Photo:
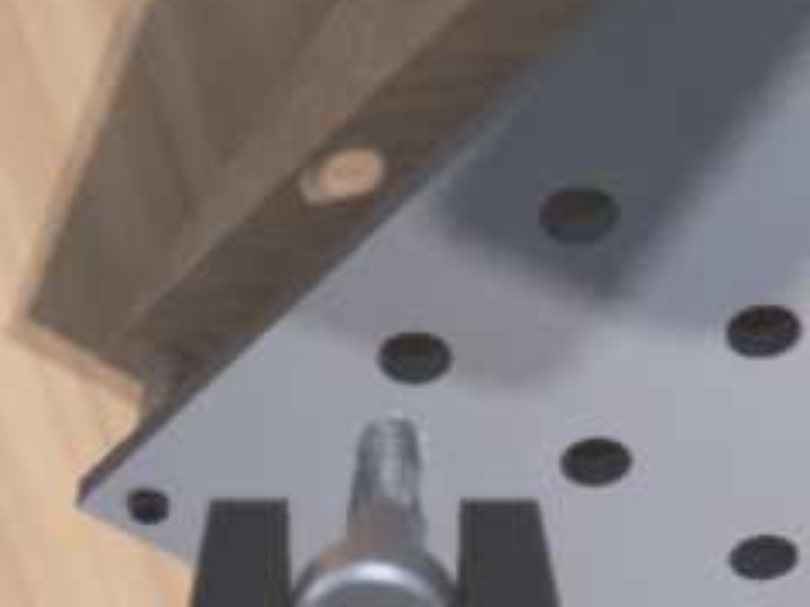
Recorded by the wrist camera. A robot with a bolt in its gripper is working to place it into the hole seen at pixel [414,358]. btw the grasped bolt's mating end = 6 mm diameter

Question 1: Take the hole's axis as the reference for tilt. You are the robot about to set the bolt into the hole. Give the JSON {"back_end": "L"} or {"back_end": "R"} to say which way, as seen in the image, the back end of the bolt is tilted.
{"back_end": "L"}
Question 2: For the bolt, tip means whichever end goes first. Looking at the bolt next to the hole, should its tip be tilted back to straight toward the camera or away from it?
Its tip should be tilted back toward the camera.
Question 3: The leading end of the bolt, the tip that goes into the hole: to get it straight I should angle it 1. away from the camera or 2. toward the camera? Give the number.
2
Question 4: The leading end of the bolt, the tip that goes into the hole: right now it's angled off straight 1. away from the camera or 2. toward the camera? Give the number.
1
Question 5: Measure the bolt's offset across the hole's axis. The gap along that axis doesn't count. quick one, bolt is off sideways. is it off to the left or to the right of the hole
to the left
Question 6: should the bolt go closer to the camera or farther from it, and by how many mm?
farther from the camera, 17.0 mm
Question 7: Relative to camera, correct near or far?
Far
